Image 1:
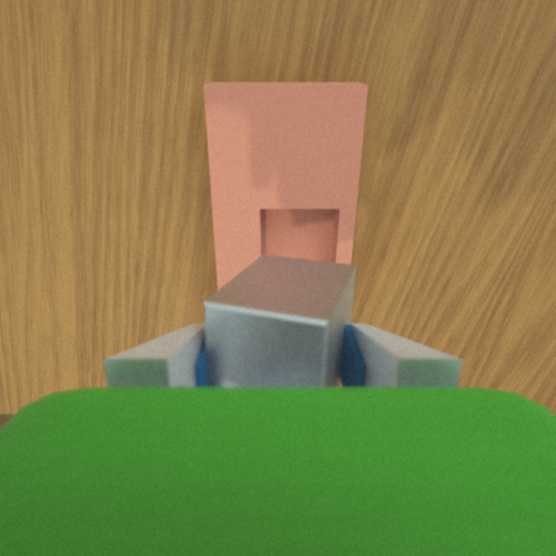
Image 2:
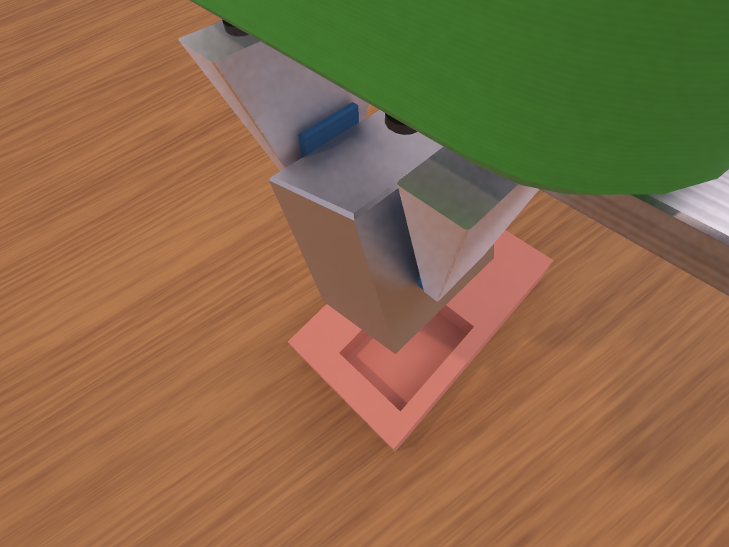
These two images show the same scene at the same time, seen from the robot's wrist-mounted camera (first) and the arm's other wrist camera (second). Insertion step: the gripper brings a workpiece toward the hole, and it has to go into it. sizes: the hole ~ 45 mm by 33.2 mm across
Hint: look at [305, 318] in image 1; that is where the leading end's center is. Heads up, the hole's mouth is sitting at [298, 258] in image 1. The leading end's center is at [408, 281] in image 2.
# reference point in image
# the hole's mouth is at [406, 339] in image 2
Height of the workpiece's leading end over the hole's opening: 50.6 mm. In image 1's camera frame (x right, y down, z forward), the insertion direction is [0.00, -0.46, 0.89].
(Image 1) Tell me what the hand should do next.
Tilt the workpiece's back end 17° to the right and 10° away from the viewer, pivoting on its leading end. Move the workpiece 1.4 mm away from the viewer. Then push it straight in.
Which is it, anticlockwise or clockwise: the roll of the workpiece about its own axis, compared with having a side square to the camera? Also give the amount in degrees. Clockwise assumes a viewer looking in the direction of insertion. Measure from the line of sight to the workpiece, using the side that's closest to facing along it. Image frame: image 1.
25° anticlockwise
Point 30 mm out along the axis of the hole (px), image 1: [302, 291]
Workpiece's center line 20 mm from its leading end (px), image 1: [288, 346]
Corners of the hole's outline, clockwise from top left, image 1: [259, 208], [339, 208], [332, 302], [261, 302]
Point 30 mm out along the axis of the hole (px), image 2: [406, 312]
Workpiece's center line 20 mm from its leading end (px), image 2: [396, 228]
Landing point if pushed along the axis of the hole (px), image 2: [408, 337]
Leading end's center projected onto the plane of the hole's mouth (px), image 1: [297, 255]
